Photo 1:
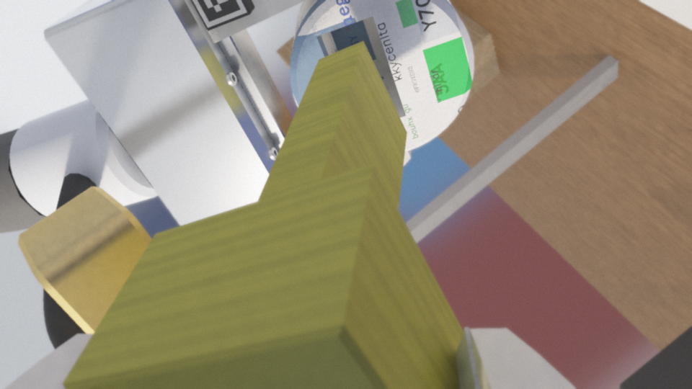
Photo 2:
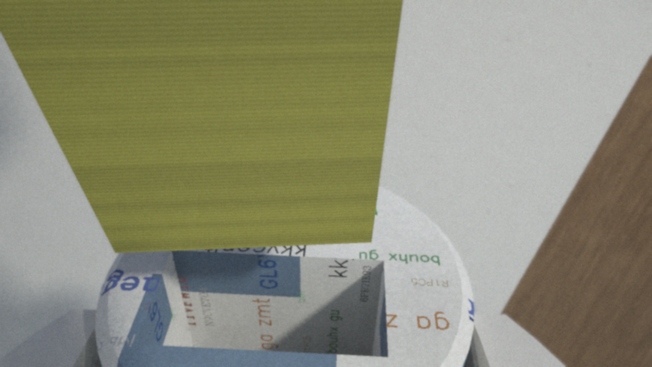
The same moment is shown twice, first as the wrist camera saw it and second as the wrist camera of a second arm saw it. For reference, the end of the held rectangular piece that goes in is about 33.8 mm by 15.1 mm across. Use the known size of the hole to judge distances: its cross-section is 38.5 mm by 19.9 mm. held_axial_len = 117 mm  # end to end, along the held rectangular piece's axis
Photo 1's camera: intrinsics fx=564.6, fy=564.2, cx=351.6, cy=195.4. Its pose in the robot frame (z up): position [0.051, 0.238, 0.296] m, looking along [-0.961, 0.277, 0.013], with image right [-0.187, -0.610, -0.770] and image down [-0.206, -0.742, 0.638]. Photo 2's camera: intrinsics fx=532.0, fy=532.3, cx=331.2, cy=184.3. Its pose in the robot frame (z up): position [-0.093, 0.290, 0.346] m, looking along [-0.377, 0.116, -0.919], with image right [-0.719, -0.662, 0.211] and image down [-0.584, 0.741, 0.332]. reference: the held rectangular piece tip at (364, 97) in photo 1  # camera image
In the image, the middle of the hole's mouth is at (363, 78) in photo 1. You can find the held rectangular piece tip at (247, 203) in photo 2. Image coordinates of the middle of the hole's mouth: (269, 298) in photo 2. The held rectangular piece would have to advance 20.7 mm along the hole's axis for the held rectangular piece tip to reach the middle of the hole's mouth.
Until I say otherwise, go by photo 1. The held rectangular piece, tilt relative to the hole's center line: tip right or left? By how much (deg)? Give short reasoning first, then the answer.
Tip at (364, 97)
50 mm back along its center line: (340, 191)
If it were straight, that would be at (375, 182)
The difference has a component of 35.7 px left
At about 4.08 px/mm, that's 35.7 / 4.08 = 8.8 mm
Its tail end leans asin(8.8 / 50) = 10° that way, so its tip points right
So: 10 deg right

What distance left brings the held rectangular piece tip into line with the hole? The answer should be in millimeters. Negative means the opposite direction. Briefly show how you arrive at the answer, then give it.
Tip at (364, 97), hole at (363, 78)
Gap along the axis ≈ 20.7 mm
Pushed straight in, it lands at (361, 72)
Its miss has a component of 1.2 px left
Scale that way ≈ 2.88 px/mm
Offset = 1.2 / 2.88 = 0.4 mm
So: -0.4

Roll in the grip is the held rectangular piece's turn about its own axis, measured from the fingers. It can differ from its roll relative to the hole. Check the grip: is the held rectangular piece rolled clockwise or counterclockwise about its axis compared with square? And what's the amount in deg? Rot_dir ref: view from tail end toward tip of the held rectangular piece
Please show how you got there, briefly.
Across its tip, its midline runs from (343, 105) to (386, 88)
Square in the fingers, that would run from (340, 95) to (388, 99)
So it's rolled about 27° counterclockwise
So: 27 deg counterclockwise

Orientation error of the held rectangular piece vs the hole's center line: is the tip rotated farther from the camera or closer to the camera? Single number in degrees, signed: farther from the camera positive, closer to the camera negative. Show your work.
Tip at (364, 97)
50 mm back along its center line: (340, 191)
If it were straight, that would be at (375, 182)
The difference has a component of 6.5 px farther from the camera
At about 3.41 px/mm, that's 6.5 / 3.41 = 1.9 mm
Its tail end leans asin(1.9 / 50) = 2° that way, so its tip points closer to the camera
So: -2

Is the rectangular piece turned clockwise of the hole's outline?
No.

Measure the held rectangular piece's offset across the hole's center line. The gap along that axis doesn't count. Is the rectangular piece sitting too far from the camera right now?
No
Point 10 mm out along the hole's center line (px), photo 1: (364, 89)
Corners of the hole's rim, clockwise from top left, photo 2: (171, 250), (383, 260), (388, 357), (135, 344)
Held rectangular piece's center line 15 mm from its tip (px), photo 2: (234, 125)
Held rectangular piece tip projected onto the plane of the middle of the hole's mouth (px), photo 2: (256, 297)
